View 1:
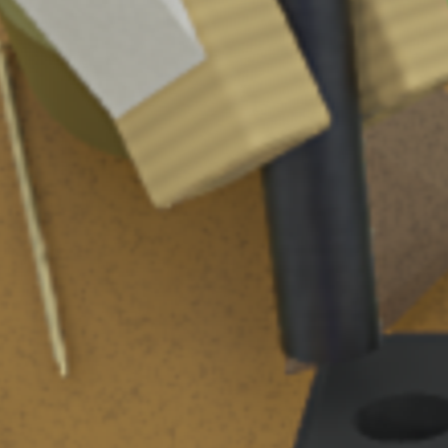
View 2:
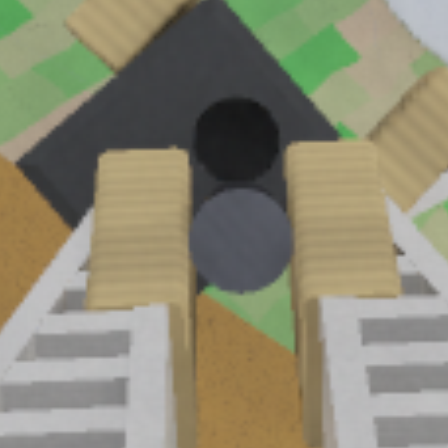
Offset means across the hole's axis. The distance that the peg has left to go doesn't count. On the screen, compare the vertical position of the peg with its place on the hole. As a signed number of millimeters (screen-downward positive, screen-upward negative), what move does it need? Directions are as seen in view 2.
-9.5 mm
